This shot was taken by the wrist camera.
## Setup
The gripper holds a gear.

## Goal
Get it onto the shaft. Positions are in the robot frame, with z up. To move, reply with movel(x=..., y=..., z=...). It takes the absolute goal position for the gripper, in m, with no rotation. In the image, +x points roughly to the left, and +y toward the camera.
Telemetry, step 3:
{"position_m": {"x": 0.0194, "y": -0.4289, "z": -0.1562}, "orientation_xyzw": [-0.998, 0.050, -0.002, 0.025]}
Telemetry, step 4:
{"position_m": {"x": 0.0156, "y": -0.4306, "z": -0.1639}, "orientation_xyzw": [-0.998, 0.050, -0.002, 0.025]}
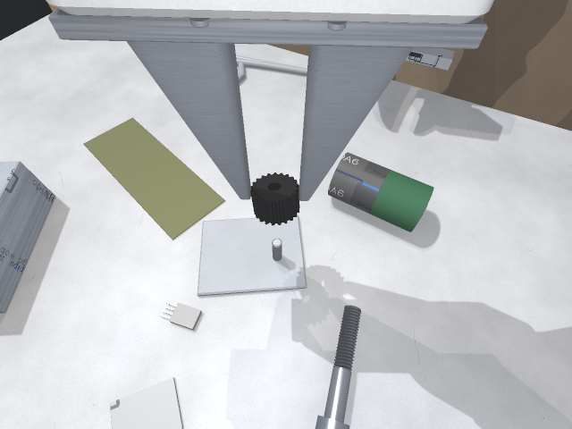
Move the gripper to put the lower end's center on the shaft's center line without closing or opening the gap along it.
movel(x=0.0161, y=-0.4292, z=-0.1639)

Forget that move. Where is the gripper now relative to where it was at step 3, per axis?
{"x": -0.0038, "y": -0.0017, "z": -0.0077}

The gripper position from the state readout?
{"x": 0.0156, "y": -0.4306, "z": -0.1639}
